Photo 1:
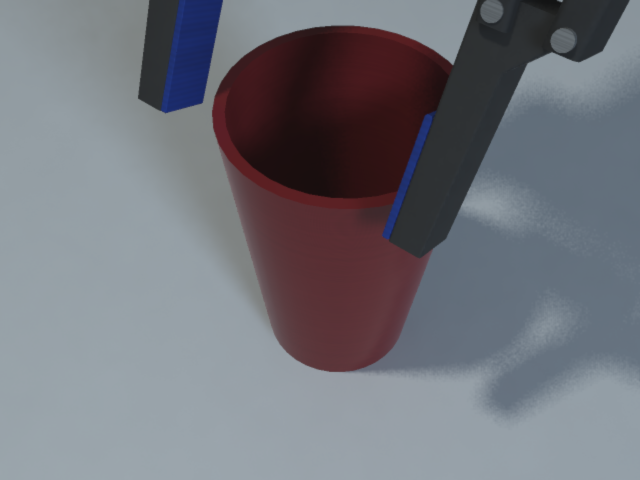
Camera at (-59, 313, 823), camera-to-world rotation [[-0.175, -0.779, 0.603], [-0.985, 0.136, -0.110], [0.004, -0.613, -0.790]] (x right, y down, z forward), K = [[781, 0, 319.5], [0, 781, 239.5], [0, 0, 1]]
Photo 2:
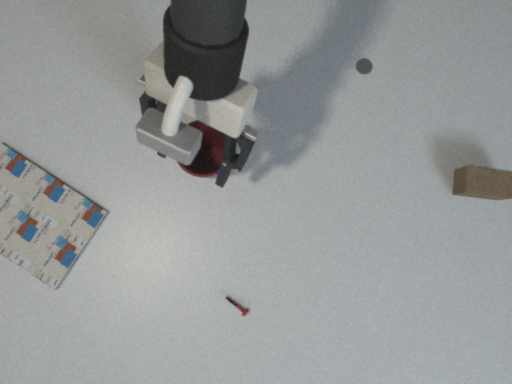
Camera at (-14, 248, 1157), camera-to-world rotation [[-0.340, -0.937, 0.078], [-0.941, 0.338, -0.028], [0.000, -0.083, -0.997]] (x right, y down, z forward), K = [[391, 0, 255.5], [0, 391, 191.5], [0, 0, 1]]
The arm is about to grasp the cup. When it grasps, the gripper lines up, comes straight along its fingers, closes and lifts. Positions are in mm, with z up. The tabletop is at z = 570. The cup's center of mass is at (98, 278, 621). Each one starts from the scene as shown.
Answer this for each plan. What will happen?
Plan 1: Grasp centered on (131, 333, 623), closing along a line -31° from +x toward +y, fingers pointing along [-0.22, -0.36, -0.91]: The fingers miss it, and close on air.
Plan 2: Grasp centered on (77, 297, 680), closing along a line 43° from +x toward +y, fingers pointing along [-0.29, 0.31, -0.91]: The fingers miss it, and close on air.
